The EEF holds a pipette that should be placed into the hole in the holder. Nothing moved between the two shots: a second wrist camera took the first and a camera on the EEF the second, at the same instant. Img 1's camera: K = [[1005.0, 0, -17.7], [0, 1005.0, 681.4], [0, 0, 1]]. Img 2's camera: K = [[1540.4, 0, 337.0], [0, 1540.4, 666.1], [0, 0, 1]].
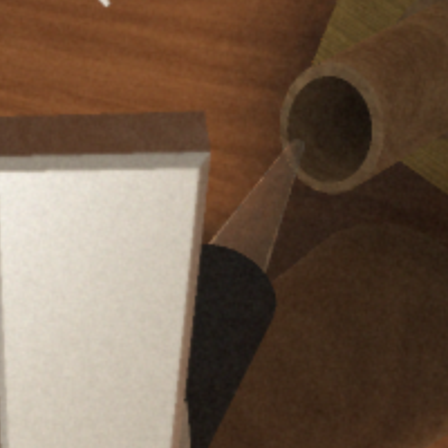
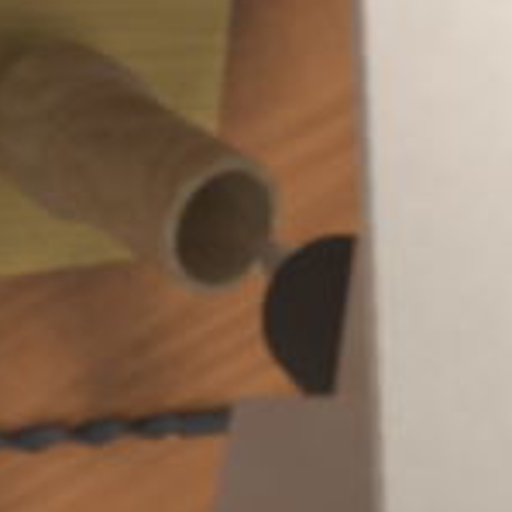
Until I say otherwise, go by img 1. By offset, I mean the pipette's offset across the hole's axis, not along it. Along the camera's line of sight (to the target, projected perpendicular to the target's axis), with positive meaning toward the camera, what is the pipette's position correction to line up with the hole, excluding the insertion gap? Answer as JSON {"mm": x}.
{"mm": 0.6}
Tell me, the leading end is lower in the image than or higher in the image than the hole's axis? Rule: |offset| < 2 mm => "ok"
ok
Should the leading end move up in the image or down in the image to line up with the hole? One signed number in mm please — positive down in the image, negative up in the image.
0.4
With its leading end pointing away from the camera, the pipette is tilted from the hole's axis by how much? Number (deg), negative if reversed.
6
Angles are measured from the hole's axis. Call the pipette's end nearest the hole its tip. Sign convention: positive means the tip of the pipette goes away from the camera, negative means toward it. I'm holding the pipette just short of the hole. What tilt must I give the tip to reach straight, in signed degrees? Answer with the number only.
-6
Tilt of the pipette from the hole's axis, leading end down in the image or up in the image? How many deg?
23° up
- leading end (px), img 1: (297, 145)
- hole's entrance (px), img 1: (328, 131)
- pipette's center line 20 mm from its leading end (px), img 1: (248, 236)
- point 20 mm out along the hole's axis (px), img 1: (244, 177)
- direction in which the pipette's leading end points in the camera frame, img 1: [0.45, -0.83, 0.31]
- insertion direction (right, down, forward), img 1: [0.74, -0.55, 0.38]
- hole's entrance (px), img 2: (224, 228)
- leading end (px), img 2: (260, 245)
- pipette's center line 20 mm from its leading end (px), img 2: (305, 285)
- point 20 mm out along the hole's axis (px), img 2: (320, 290)
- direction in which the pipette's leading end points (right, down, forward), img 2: [-0.30, -0.46, 0.84]
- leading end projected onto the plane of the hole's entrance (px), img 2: (229, 226)
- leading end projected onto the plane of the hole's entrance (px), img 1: (324, 130)
